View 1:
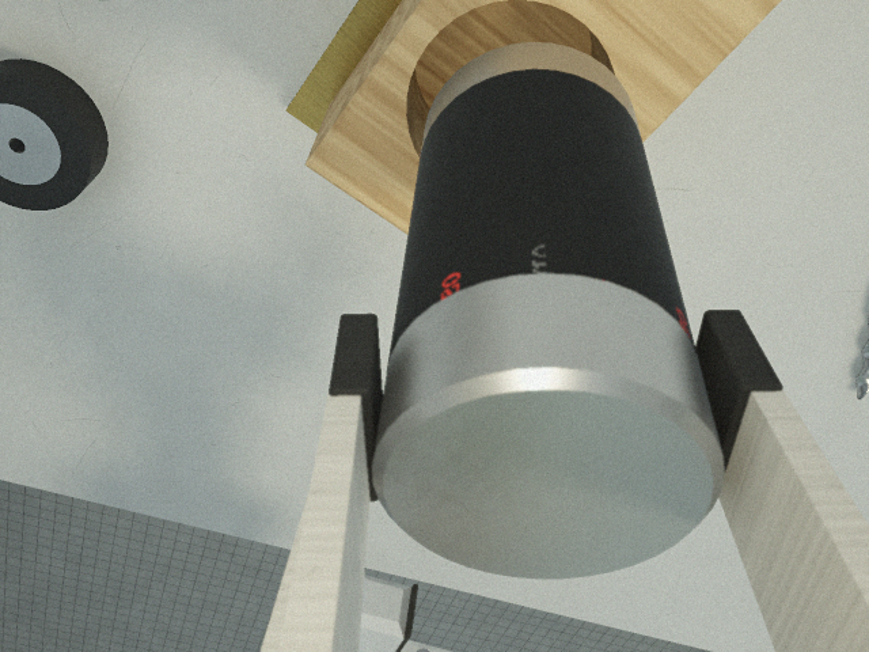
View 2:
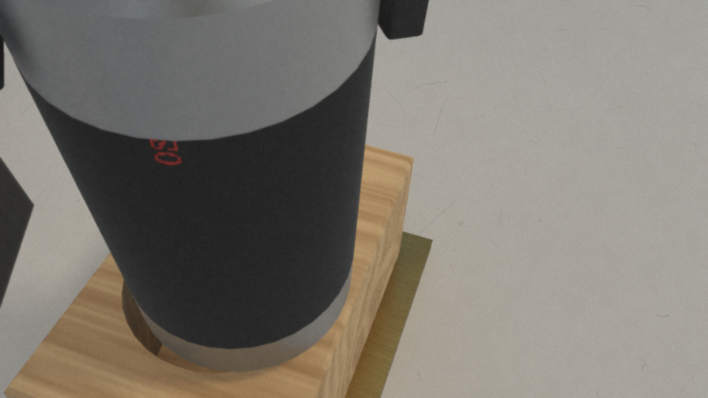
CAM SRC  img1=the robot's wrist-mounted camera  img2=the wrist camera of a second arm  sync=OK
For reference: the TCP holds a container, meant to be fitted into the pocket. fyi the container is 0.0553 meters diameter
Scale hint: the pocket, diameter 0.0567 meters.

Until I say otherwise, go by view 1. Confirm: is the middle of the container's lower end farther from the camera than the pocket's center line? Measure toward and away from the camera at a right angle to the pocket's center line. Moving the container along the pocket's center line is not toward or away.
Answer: Yes

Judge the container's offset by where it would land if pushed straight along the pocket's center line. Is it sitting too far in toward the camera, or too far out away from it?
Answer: Too far out away from it

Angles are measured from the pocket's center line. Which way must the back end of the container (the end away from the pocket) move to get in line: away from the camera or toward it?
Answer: Toward it

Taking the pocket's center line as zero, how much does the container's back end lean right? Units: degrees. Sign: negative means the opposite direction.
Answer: -4.5

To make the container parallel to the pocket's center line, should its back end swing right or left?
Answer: Right
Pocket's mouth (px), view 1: (511, 111)
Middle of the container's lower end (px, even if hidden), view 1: (528, 141)
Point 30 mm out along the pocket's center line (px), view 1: (518, 155)
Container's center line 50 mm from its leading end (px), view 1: (533, 259)
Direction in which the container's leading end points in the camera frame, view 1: [0.07, -0.68, 0.73]
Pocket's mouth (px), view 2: (228, 279)
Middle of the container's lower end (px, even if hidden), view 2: (246, 272)
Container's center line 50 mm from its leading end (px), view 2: (225, 155)
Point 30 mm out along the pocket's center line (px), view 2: (217, 206)
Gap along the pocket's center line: 8.3 mm
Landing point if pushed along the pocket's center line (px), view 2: (248, 290)
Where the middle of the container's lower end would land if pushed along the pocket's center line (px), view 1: (526, 130)
